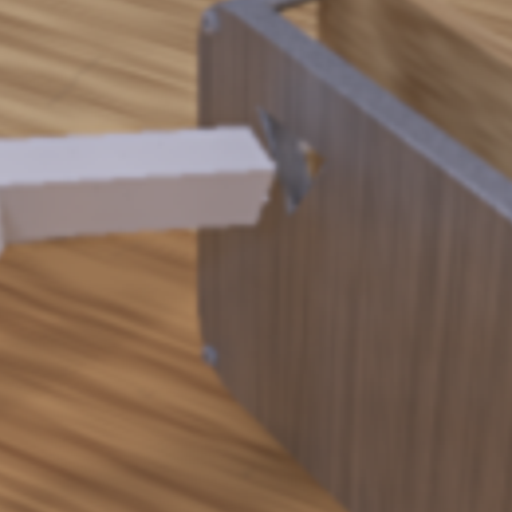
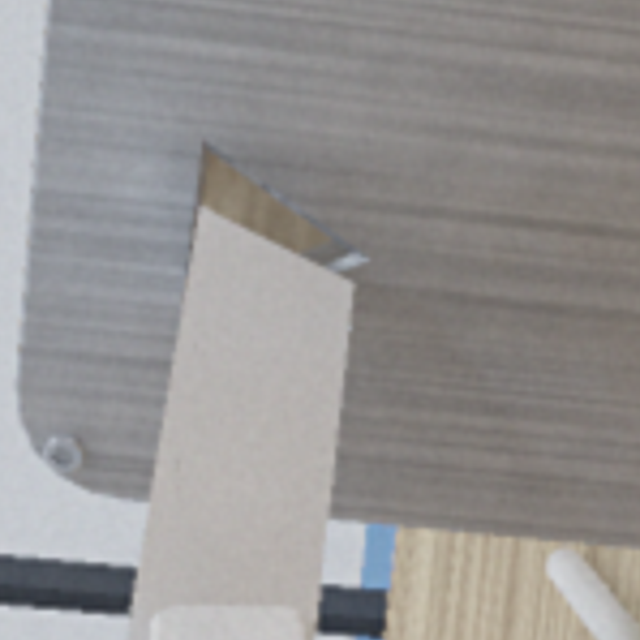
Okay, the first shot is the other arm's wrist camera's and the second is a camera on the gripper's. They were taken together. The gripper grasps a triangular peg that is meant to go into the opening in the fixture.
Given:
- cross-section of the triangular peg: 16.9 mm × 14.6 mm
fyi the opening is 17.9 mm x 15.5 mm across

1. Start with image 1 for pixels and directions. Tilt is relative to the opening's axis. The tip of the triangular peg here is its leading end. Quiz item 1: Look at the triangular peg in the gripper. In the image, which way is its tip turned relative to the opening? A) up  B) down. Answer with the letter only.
B
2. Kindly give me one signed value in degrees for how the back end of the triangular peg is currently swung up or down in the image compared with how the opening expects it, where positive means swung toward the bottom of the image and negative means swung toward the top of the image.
-17°
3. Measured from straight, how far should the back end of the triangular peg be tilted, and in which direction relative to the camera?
11°, toward the camera
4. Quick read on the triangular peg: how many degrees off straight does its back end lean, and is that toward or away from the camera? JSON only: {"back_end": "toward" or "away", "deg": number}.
{"back_end": "away", "deg": 11}
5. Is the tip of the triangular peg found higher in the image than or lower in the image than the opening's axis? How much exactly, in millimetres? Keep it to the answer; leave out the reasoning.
0.0 mm
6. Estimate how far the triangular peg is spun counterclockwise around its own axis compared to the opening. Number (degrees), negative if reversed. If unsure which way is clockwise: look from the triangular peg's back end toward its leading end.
7
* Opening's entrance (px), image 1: (291, 161)
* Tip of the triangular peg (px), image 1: (261, 173)
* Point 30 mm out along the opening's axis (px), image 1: (145, 217)
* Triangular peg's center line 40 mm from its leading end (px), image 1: (33, 186)
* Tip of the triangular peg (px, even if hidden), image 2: (253, 273)
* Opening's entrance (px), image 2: (250, 246)
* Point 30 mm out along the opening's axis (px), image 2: (263, 389)
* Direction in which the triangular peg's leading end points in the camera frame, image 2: [0.10, -0.81, 0.58]
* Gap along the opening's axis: 6.3 mm
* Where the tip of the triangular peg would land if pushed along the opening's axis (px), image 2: (250, 245)
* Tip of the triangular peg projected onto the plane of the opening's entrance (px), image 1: (291, 161)
